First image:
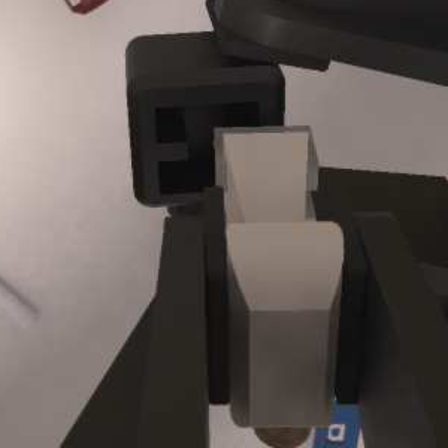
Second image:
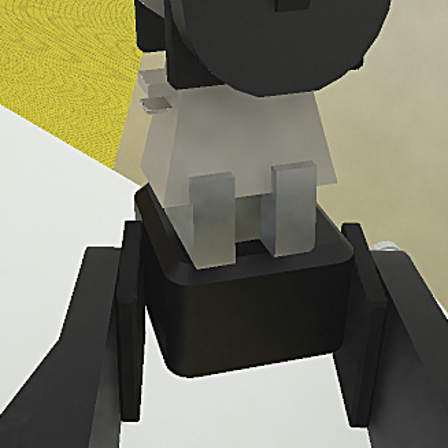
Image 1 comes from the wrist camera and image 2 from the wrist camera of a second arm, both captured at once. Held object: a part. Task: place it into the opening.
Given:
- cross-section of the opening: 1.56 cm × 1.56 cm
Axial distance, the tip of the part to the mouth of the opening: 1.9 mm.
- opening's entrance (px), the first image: (208, 149)
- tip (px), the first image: (261, 164)
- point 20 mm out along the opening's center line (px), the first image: (223, 227)
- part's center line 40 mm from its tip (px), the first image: (286, 360)
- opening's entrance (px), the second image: (231, 209)
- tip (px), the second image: (235, 232)
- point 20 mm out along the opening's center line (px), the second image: (235, 67)
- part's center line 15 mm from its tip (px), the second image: (234, 115)
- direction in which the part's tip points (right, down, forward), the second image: [0.05, 0.93, 0.36]
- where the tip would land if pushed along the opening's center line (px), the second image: (234, 245)
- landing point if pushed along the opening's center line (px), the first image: (259, 158)
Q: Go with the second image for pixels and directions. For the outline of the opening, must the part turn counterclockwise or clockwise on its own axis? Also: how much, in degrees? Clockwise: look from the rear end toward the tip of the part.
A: 0°
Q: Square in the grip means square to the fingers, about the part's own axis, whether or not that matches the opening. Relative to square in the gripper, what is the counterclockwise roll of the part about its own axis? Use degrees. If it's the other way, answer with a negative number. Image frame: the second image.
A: 0
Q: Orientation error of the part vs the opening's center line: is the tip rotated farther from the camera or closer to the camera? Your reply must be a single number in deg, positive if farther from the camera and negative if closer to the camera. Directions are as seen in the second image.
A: -5
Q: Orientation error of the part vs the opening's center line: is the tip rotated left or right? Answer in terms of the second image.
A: right
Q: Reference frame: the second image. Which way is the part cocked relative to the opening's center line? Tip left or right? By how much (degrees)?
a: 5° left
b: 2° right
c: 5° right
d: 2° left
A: b
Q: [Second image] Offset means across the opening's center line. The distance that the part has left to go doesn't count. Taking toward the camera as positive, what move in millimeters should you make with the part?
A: -8.2 mm
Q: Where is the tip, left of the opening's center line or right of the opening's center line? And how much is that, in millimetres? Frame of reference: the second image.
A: right, 0.5 mm
